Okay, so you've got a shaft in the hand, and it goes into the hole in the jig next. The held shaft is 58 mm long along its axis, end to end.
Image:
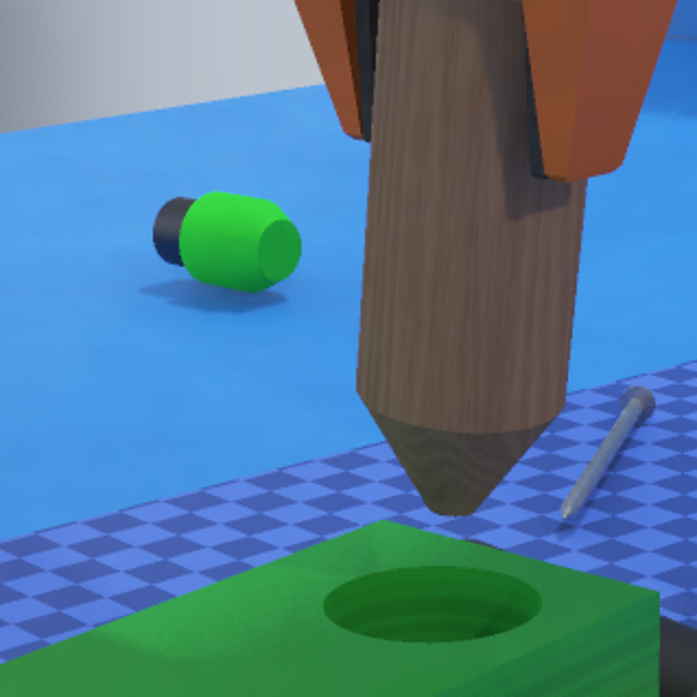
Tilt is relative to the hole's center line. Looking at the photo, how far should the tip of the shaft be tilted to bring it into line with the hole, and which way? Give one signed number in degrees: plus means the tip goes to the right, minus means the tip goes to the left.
5°
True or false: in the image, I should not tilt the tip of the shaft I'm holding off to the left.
True
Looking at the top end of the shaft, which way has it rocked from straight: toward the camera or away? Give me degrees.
Toward the camera, 6°
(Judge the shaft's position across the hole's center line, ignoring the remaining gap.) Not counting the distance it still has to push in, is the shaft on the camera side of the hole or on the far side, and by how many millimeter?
On the camera side, 2.9 mm.
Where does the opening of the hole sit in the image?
(432, 602)
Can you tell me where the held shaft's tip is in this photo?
(451, 506)
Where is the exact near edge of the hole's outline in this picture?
(432, 642)
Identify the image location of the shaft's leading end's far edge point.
(451, 496)
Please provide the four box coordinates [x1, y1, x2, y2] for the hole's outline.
[323, 566, 542, 642]
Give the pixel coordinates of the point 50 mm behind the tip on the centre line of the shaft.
(488, 52)
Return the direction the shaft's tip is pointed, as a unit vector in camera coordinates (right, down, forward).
[-0.07, 0.90, 0.42]
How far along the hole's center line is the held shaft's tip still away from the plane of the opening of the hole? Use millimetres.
12.1 mm
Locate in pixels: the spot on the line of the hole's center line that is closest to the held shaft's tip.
(430, 498)
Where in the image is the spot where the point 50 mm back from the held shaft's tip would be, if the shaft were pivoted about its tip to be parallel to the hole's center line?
(443, 40)
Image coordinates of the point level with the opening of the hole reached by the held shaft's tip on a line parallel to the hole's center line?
(453, 611)
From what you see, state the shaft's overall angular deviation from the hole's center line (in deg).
8 degrees
